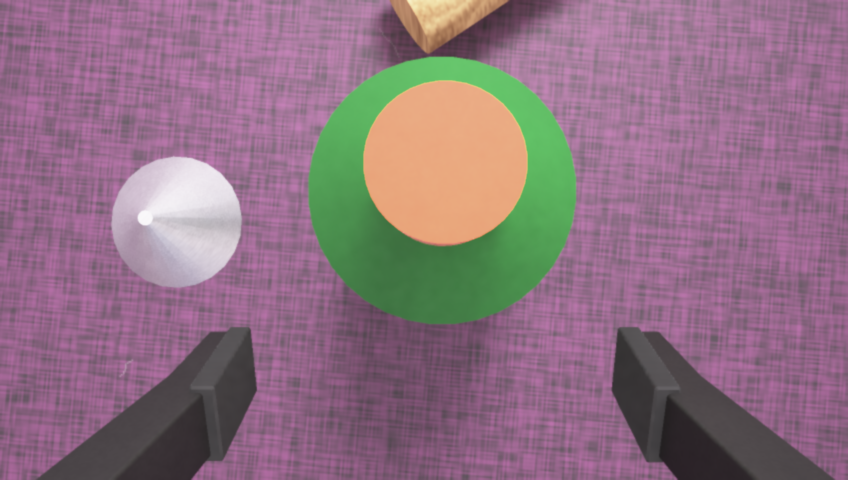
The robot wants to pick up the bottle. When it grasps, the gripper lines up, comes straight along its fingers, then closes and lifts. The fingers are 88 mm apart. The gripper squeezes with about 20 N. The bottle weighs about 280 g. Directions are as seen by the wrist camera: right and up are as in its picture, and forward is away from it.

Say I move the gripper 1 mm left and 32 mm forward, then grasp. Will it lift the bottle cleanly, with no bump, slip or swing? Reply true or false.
false

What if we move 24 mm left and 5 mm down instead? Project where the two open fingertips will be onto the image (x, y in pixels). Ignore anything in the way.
(156, 377) and (515, 378)

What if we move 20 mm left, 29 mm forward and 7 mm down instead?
(213, 366) and (515, 366)

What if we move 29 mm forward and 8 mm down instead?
(281, 367) and (583, 367)

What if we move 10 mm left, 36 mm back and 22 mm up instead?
(151, 281) and (619, 280)
